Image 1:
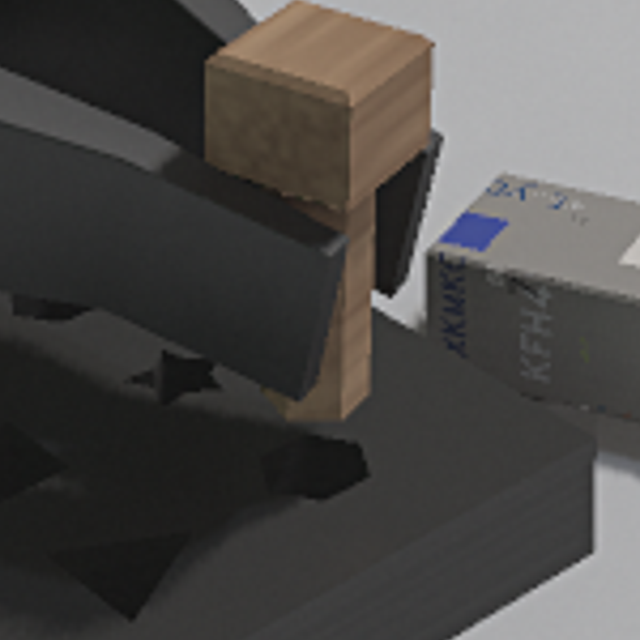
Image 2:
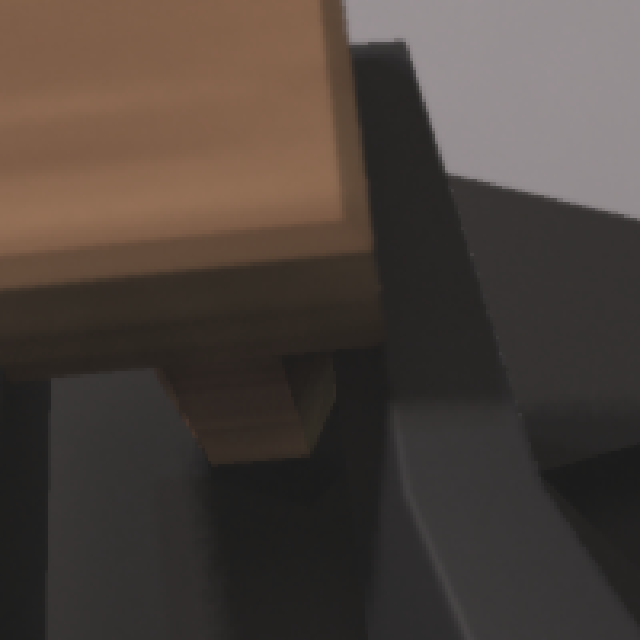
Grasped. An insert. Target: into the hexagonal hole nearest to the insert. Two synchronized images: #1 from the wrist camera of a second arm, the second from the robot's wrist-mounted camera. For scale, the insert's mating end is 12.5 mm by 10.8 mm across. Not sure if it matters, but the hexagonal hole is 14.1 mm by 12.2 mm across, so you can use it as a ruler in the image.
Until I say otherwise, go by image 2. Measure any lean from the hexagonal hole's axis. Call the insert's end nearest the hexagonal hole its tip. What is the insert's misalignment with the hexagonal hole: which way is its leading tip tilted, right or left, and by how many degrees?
Right, 2 degrees

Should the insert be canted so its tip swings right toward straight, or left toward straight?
Left

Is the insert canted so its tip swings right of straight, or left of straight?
Right

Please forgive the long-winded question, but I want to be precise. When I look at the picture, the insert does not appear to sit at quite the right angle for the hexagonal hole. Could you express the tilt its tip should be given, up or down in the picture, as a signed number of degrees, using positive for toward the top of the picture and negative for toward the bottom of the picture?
+4°

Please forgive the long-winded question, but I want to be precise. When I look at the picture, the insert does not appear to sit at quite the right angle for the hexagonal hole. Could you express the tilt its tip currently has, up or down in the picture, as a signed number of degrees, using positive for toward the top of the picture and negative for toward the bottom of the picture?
-4°

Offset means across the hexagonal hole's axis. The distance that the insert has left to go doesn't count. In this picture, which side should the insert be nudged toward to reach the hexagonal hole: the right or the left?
It should be nudged toward the right.

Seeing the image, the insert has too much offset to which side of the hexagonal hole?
The left

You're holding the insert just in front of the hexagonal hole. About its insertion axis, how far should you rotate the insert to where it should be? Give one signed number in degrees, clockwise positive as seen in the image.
+20°

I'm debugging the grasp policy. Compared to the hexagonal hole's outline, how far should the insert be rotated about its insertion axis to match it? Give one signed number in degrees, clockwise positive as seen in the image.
20°
